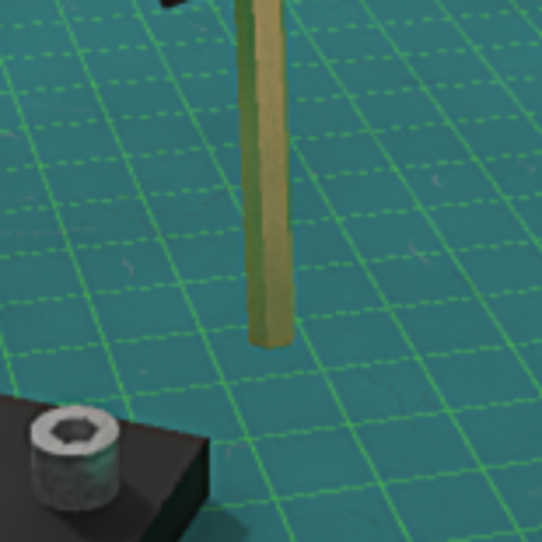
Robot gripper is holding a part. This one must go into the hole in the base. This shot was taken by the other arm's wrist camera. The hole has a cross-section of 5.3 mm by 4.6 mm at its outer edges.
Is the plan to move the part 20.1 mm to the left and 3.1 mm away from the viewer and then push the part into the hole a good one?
No. Swing the part's top 2° to the right and 10° toward the viewer, pivoting on its tip. Twist it 9° clockwise, as seen from its top. Then make that move, and guide it straight in.
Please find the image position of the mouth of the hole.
x=74, y=430
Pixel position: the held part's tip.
x=272, y=341
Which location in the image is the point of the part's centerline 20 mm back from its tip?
x=265, y=149
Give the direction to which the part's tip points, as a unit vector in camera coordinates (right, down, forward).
[0.02, 0.93, 0.36]
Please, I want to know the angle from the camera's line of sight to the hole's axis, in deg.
56
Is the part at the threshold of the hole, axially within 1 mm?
no
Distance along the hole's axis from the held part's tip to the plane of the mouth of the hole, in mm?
12.3 mm
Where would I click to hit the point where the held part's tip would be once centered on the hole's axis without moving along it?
x=70, y=328
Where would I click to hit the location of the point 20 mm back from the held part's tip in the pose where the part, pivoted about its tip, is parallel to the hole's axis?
x=274, y=163
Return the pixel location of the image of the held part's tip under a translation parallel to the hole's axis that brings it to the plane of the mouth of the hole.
x=271, y=443
